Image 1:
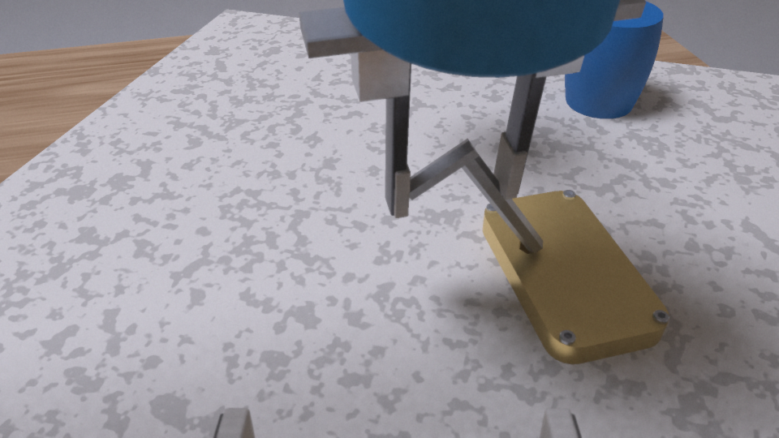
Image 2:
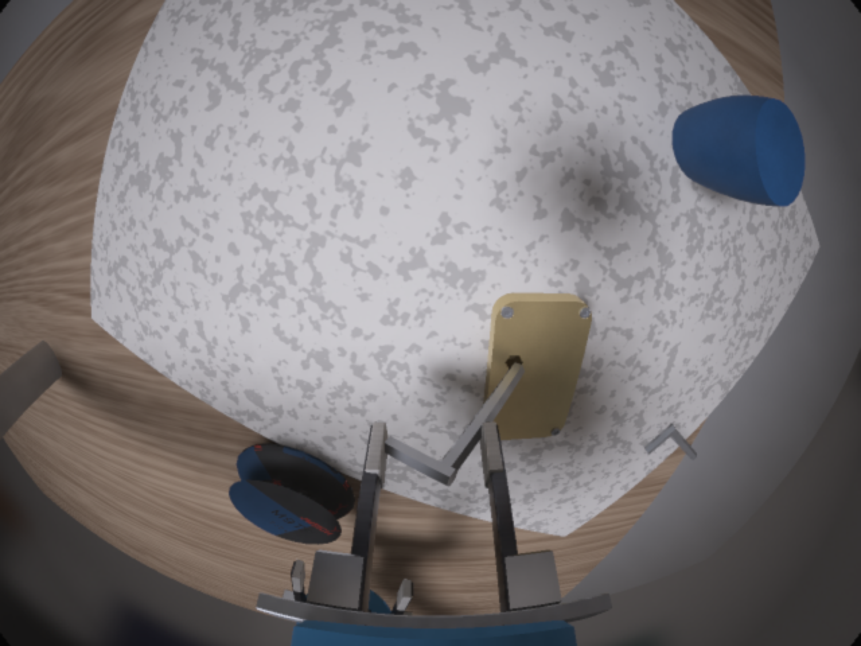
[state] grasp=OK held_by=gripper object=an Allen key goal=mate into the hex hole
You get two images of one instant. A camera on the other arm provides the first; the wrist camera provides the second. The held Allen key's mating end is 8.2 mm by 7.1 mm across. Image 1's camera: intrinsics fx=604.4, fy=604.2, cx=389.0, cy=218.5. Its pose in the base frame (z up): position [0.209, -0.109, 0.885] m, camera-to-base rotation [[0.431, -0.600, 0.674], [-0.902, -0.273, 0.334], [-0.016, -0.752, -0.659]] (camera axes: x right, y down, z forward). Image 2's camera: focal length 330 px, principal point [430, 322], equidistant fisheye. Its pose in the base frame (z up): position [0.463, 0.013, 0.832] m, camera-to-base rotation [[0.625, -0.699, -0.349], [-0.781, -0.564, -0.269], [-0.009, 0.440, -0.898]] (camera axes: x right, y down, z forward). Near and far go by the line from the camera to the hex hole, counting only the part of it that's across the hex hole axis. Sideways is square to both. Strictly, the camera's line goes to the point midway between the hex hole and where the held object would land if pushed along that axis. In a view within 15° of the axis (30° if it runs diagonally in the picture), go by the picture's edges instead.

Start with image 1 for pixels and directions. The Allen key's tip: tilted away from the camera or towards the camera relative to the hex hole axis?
Away
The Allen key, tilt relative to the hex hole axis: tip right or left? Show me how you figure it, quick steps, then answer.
Tip at [535, 245]
50 mm back along its center line: [491, 188]
If it were straight, that would be at [553, 156]
The difference has a component of 54.8 px left
At about 2.53 px/mm, that's 54.8 / 2.53 = 21.7 mm
Its back end leans asin(21.7 / 50) = 26° that way, so its tip points right
Answer: Right
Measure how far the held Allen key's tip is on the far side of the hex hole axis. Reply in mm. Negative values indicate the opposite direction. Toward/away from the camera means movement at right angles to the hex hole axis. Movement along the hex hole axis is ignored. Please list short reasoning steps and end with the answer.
Image 1: tip at [535, 245], hex hole at [528, 246]
Image 2: tip at [518, 368], hex hole at [513, 362]
Let g be the gap along the axis, d the offset away from image 1's camera, and s the offset to the right in image 1
s ≈ 3.1 mm
In image 1 it looks 0.9 mm out along the axis: 0.73 g + 0.68 d = 0.9
In image 2 it looks 3.7 mm out along the axis: 0.58 g - 0.47 d + 0.67 s = 3.7
Solving: g = 2.1 mm, d = -0.9 mm
Answer: -0.9
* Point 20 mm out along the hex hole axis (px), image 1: [534, 213]
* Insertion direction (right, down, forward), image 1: [0.02, 0.75, 0.66]
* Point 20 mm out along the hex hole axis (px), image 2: [522, 385]
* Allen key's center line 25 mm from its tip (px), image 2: [498, 397]
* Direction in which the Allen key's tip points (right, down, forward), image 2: [0.55, -0.43, 0.72]
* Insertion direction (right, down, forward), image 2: [0.01, -0.44, 0.90]
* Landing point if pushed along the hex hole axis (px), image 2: [517, 366]
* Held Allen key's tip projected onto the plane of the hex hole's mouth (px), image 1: [535, 249]
